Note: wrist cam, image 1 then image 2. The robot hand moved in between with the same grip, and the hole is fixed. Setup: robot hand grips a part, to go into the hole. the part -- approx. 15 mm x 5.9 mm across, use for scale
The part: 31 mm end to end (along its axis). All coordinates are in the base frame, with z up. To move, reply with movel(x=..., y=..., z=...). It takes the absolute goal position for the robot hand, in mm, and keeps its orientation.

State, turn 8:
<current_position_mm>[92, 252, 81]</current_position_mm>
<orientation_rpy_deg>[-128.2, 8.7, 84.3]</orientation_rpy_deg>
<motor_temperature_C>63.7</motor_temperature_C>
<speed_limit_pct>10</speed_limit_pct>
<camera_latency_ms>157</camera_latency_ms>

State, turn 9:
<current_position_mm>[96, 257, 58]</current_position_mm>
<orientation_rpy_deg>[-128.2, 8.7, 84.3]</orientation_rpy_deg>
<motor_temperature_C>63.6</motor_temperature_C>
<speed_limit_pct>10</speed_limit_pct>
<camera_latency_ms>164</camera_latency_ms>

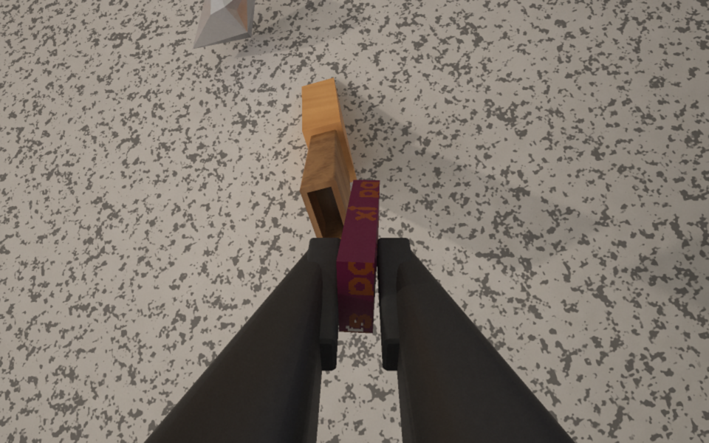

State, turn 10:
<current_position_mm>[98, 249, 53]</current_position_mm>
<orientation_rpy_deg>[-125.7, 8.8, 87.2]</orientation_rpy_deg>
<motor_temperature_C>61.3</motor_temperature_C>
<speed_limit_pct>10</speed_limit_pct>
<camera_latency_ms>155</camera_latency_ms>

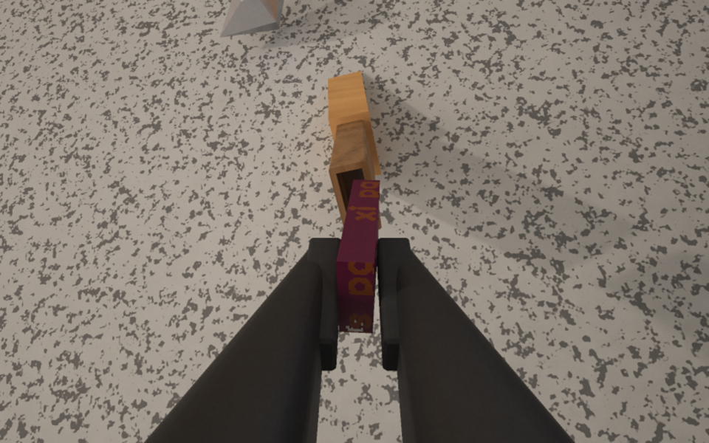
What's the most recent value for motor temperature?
61.3 C
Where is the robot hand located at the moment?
[98, 249, 53]
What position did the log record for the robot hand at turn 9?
[96, 257, 58]
